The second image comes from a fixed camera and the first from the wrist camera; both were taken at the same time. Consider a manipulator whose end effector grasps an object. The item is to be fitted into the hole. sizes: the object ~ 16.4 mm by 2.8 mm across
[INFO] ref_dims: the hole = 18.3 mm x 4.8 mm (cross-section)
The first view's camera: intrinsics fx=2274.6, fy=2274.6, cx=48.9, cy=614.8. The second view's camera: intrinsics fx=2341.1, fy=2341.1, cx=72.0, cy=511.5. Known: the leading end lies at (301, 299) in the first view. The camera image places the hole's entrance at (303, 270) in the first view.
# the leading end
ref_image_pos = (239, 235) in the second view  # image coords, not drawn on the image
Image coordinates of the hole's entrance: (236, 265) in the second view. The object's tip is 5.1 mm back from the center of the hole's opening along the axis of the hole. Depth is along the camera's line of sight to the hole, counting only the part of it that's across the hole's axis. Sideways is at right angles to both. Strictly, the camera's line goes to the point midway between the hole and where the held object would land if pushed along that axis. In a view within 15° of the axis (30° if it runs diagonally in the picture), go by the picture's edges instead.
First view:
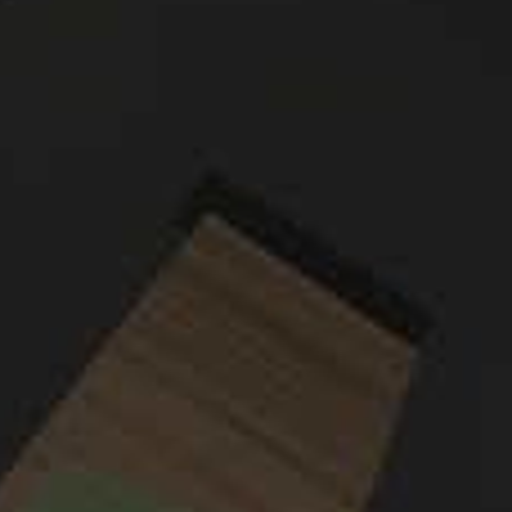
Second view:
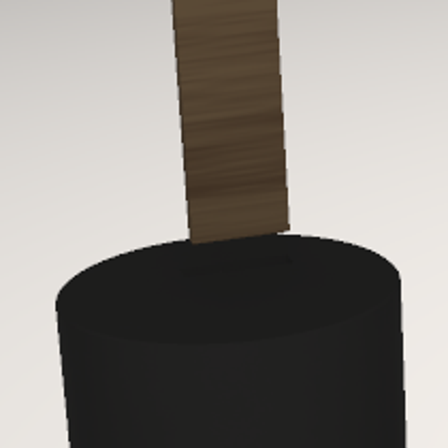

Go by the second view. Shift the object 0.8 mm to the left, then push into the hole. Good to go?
Yes. It's already straight, so go ahead.
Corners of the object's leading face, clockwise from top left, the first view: (208, 211), (419, 351), (394, 386), (185, 246)
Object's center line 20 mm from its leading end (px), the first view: (250, 395)
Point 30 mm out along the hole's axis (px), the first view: (223, 413)
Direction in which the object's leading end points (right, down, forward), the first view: [0.25, -0.40, 0.88]
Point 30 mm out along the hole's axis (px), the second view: (224, 88)
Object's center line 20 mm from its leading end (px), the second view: (231, 117)
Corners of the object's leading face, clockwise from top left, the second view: (189, 240), (285, 226), (290, 231), (192, 244)
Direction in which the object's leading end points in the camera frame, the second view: [0.09, 0.91, 0.40]
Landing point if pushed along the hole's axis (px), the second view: (241, 265)
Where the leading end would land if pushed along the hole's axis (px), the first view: (313, 278)
